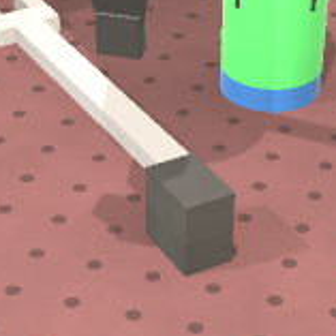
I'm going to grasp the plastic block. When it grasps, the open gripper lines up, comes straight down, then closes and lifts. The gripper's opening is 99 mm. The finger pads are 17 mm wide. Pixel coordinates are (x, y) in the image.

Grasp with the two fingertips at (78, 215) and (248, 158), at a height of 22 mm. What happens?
It's held firmly, and lifts cleanly.
